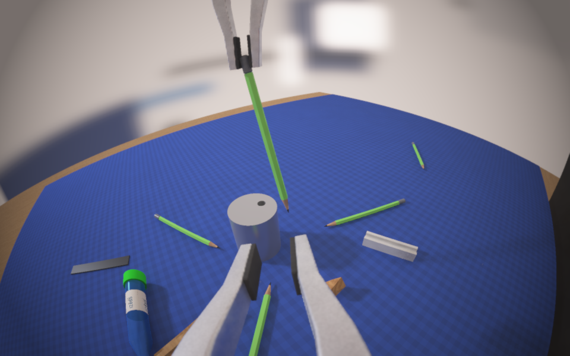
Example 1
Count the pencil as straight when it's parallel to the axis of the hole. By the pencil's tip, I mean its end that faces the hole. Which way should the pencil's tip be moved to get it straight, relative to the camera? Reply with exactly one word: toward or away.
away
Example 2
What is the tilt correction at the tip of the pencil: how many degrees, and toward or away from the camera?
6° away from the camera
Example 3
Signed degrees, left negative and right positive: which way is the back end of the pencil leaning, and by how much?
-10°
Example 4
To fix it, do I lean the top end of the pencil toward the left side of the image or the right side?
Right side
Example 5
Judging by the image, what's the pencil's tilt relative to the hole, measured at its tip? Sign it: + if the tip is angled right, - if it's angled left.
10°
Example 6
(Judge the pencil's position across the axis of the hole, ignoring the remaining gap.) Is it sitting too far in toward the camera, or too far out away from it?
Too far in toward the camera
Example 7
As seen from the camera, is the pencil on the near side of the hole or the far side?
near
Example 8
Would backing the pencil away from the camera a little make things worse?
No
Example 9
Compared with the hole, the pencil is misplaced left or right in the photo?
Right
